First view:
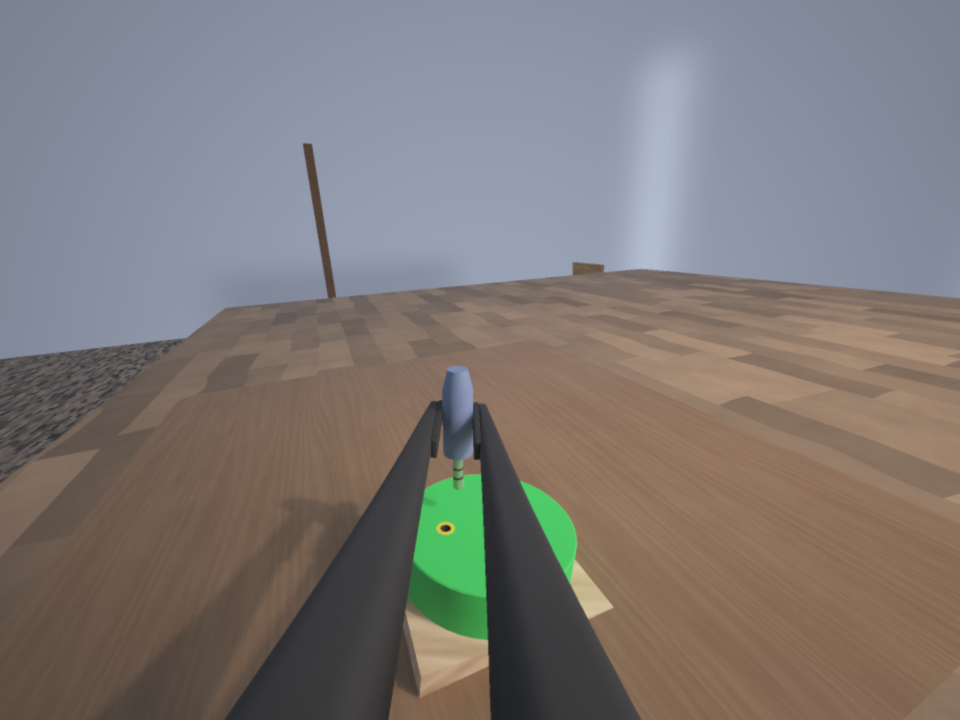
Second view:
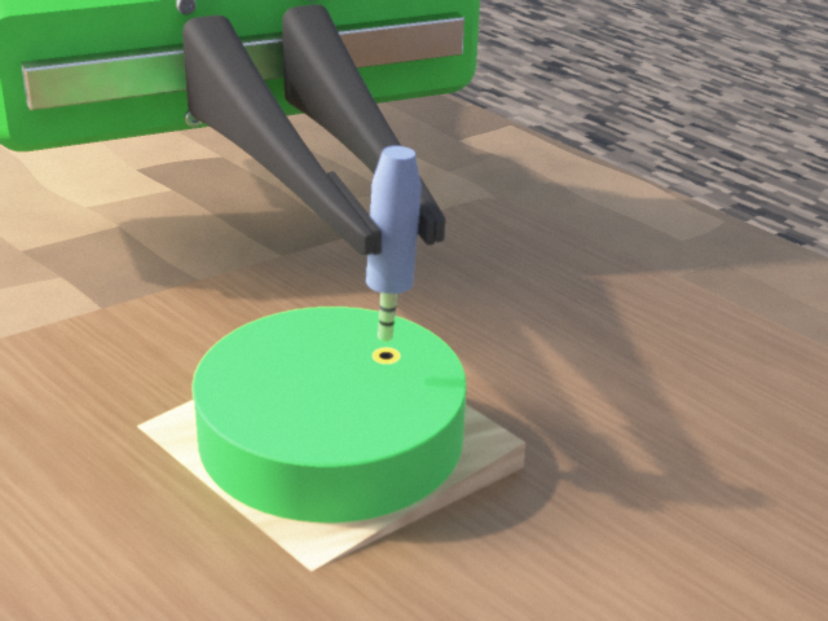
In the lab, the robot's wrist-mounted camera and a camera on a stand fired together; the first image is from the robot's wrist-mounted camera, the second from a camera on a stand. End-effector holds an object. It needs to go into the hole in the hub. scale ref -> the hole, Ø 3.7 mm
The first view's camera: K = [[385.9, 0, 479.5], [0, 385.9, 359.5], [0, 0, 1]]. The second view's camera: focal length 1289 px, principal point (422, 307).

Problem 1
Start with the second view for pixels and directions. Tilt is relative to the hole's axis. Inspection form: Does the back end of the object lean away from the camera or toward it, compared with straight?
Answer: The back end leans 2° away from the camera.

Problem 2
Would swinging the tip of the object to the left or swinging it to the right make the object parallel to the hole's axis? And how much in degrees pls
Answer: right, 3 degrees

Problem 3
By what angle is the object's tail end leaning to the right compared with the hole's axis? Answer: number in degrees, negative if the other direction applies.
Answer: 3

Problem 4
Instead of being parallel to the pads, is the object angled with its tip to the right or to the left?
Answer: left

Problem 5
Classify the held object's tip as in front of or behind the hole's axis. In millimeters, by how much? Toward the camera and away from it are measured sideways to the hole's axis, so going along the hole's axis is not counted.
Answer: in front, 9 mm

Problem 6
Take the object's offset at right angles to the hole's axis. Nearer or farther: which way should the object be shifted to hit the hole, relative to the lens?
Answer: Farther

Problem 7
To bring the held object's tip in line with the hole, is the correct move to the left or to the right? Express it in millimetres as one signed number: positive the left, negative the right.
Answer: 0

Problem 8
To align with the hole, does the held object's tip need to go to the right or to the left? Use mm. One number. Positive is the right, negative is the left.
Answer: 0

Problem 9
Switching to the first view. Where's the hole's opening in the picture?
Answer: (445, 528)

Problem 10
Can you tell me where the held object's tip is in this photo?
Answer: (458, 487)

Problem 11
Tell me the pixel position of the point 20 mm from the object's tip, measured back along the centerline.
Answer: (457, 436)

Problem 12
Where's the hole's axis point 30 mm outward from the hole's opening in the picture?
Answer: (449, 448)

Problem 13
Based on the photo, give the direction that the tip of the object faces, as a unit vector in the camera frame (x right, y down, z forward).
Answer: [-0.01, 0.96, 0.30]

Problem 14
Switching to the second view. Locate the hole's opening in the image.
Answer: (386, 355)

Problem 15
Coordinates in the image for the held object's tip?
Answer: (385, 339)

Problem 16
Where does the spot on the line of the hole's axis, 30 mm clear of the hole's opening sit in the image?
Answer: (388, 239)

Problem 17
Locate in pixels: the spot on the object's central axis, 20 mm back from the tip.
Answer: (391, 257)

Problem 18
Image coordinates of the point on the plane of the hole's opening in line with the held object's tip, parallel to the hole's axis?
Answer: (385, 378)

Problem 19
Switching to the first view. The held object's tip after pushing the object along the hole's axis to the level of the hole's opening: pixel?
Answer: (456, 513)

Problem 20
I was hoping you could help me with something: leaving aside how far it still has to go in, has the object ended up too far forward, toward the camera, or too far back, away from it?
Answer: back

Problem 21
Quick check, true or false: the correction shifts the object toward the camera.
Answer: True
